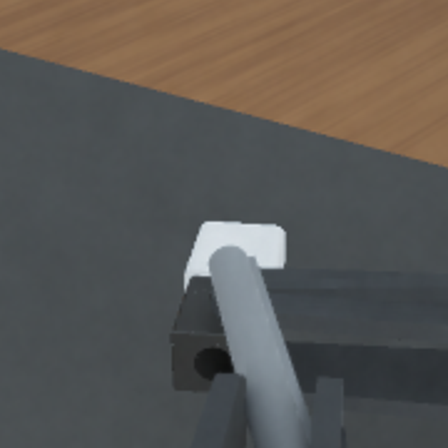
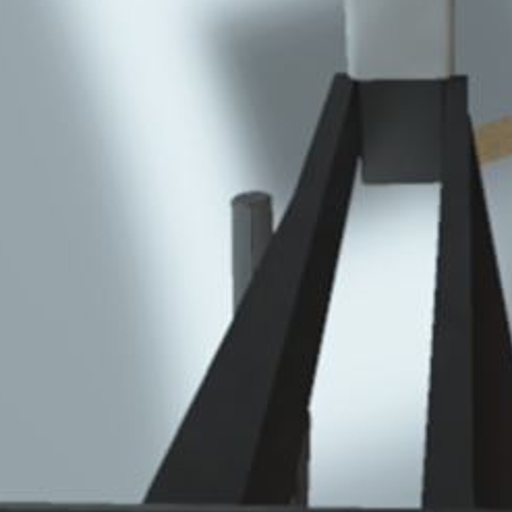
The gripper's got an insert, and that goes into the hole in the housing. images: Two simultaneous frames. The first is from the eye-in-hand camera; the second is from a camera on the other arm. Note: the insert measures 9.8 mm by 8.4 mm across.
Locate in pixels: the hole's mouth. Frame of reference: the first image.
(214, 364)
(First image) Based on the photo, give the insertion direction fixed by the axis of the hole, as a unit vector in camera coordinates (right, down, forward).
[0.02, -0.50, 0.86]
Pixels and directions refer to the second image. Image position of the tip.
(251, 196)
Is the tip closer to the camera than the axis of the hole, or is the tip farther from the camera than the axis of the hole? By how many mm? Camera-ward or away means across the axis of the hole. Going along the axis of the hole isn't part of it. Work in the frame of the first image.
Closer, 31.5 mm
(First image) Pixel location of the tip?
(228, 261)
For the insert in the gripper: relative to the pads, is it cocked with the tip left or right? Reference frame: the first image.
Left
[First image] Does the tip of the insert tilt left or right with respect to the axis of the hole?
Left
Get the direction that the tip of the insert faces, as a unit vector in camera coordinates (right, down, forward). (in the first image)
[-0.27, -0.49, 0.83]
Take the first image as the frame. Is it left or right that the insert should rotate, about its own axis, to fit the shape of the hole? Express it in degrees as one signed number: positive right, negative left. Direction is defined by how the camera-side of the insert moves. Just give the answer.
1
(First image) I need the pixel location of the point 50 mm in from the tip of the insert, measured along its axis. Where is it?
(271, 412)
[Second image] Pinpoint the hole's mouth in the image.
(405, 158)
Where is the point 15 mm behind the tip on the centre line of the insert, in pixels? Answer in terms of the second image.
(252, 268)
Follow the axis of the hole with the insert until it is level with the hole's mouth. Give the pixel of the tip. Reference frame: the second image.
(249, 173)
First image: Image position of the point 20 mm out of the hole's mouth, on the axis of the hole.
(199, 421)
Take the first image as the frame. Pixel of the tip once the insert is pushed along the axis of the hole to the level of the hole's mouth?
(231, 248)
